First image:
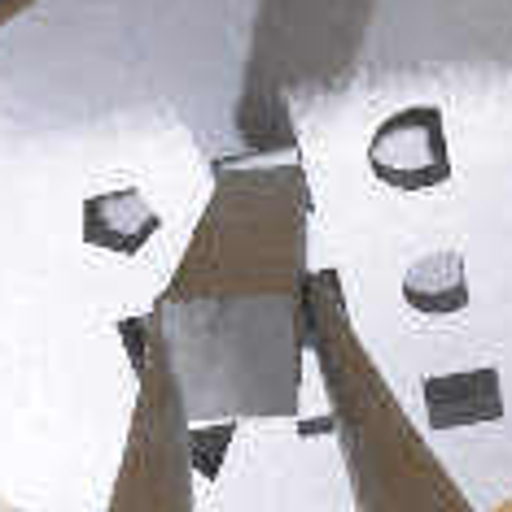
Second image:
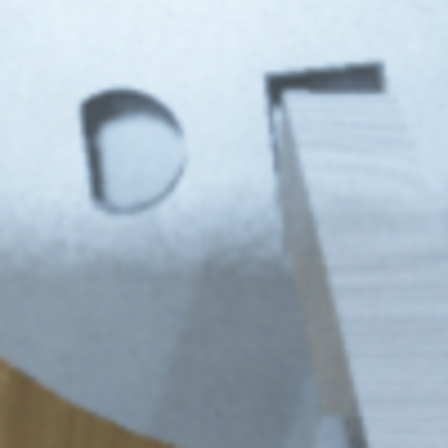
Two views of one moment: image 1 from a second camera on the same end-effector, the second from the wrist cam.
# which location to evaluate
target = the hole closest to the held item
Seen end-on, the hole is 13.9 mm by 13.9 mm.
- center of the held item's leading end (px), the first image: (266, 206)
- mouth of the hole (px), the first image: (263, 186)
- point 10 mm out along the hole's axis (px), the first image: (266, 217)
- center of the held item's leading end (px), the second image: (335, 143)
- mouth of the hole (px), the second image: (330, 126)
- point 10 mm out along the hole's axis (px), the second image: (338, 137)
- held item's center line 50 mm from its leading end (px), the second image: (405, 397)
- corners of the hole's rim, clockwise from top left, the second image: (269, 78), (379, 66), (390, 173), (282, 186)
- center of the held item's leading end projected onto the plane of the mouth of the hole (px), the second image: (329, 133)
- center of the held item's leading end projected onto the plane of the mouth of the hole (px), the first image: (263, 181)
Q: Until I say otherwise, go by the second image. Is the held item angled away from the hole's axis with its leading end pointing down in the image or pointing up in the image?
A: up
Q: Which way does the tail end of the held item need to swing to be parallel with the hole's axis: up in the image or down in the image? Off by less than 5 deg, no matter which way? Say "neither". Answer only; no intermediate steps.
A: up
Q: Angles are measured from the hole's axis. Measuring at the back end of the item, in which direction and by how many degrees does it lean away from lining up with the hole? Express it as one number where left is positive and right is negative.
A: -3°
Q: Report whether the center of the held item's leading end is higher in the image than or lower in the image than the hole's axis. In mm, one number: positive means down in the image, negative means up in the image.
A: 1.0
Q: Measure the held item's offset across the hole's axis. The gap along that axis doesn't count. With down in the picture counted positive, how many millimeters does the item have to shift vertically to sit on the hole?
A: -1.0 mm
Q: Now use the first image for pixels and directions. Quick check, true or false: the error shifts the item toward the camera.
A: True
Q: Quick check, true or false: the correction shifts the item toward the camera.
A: False
